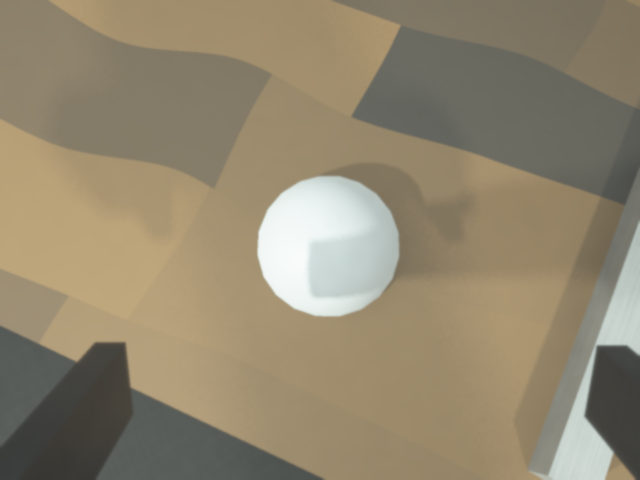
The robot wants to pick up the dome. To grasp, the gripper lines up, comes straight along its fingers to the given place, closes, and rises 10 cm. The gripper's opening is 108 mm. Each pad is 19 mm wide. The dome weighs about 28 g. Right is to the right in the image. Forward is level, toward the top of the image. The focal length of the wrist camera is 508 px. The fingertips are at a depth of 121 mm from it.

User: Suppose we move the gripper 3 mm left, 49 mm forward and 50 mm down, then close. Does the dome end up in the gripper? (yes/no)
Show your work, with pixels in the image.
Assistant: Open fingertips: (186, 246) and (484, 248)
Their height above the table: 20 mm
Way in: clear.
The fingers overlap it by 8 mm from their tips.
They meet a corner or a slope.
That's too steep for friction to hold.
Answer: no

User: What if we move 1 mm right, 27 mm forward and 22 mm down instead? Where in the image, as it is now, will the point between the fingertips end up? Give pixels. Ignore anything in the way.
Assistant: (356, 288)
